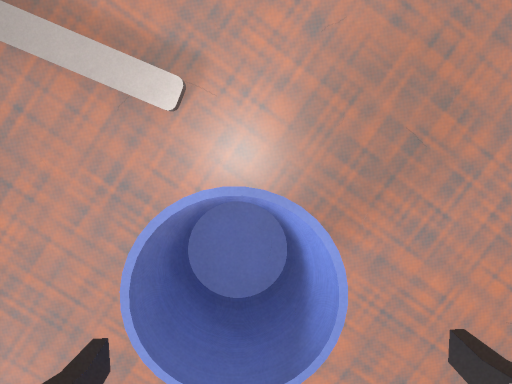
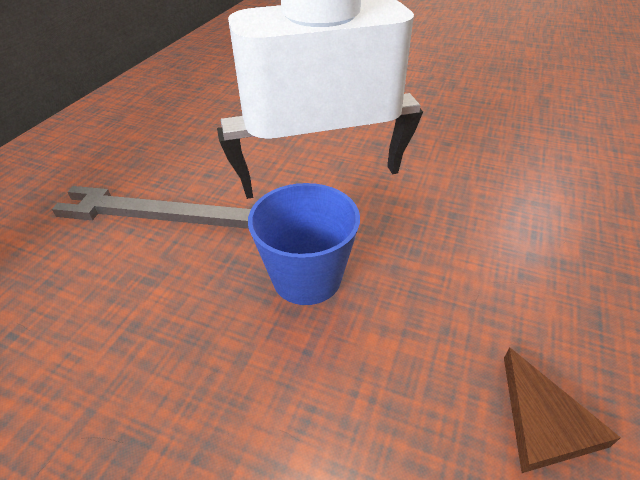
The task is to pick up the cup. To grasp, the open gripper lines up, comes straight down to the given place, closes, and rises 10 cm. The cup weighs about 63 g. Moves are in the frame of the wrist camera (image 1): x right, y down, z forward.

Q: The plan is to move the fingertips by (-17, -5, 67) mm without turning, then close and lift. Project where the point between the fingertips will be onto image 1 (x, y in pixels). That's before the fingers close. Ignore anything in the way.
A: (236, 283)

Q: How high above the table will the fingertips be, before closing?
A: 38 mm

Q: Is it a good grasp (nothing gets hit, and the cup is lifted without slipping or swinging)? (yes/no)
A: yes
